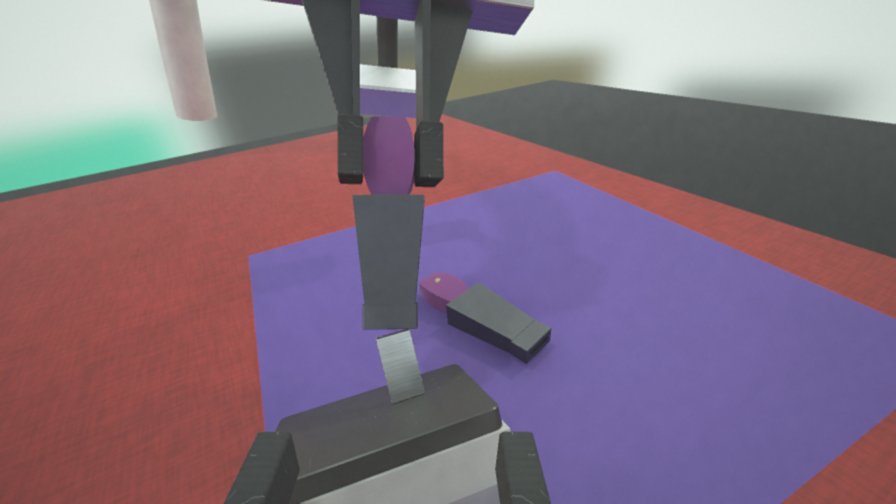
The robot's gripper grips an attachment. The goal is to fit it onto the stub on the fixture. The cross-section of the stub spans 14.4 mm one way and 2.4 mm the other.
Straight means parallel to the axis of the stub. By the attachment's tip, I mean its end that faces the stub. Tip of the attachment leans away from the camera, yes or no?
No
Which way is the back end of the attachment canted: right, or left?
It's canted right.
